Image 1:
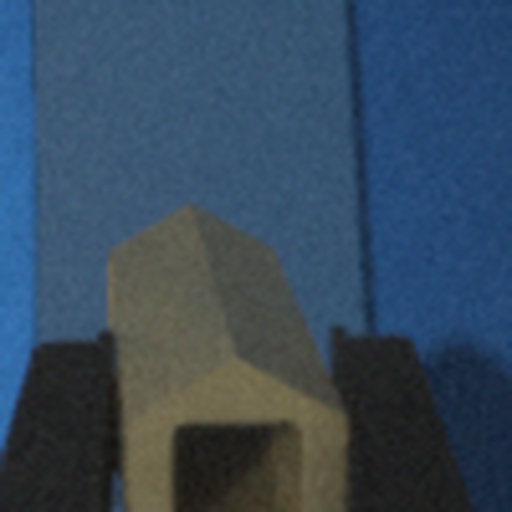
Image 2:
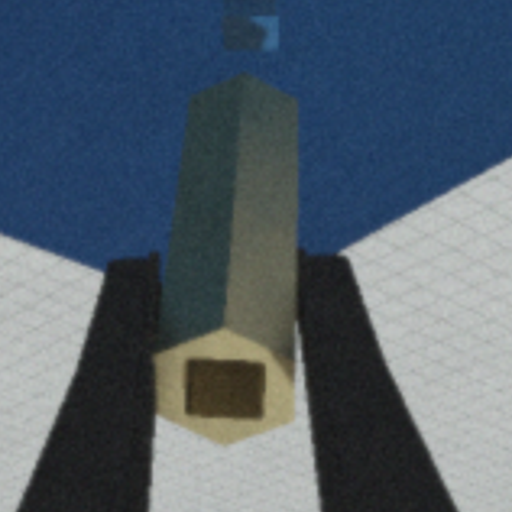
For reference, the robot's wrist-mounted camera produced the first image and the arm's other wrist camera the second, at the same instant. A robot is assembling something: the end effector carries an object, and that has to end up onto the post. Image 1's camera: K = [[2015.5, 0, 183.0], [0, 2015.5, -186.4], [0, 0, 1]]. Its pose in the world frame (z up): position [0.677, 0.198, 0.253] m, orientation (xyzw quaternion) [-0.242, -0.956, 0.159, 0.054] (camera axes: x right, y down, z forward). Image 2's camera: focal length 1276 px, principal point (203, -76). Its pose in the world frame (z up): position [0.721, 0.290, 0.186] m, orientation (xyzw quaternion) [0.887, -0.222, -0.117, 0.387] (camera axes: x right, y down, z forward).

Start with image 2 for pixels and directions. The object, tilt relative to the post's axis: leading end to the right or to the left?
right
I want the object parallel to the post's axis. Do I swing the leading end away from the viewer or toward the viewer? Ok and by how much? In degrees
21° toward
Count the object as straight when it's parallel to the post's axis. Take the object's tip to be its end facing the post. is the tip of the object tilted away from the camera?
yes
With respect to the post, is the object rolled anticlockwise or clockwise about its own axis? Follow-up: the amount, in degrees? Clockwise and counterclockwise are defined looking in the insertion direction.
1° clockwise
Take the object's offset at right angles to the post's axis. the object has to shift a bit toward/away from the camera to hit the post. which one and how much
toward, 3.0 mm
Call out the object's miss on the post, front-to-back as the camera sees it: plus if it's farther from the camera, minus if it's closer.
+3.0 mm
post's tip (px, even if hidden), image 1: (179, 351)
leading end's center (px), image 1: (190, 296)
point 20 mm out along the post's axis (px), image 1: (186, 327)
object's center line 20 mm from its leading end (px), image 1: (211, 382)
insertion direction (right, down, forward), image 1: [-0.03, 0.33, 0.94]
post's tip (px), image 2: (250, 33)
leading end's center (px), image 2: (243, 122)
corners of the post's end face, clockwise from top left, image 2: (221, 15), (279, 15), (278, 50), (223, 49)
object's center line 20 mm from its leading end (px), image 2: (234, 246)
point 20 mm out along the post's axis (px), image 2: (248, 188)
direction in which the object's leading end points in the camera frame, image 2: [0.07, -0.45, 0.89]
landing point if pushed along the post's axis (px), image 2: (245, 48)
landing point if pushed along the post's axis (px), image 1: (186, 310)
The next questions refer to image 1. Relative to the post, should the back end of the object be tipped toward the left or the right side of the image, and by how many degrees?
Toward the left side, 2 degrees
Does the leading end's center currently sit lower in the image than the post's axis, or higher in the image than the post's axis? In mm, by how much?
3.0 mm higher
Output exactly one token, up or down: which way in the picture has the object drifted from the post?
up
